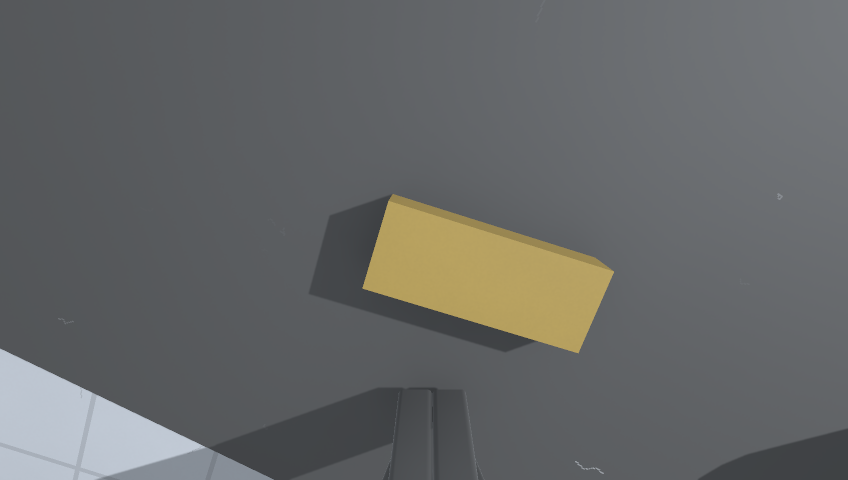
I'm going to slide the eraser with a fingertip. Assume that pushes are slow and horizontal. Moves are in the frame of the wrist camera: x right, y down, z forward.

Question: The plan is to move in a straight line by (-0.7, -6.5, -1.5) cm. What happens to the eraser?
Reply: It slides, and turns clockwise by about 50° (seen from above).

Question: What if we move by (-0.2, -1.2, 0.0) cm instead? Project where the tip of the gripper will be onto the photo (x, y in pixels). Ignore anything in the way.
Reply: (427, 369)

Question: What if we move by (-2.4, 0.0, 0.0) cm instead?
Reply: (351, 409)

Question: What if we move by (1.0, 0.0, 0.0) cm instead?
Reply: (466, 409)

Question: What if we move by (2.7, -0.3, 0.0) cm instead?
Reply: (524, 398)
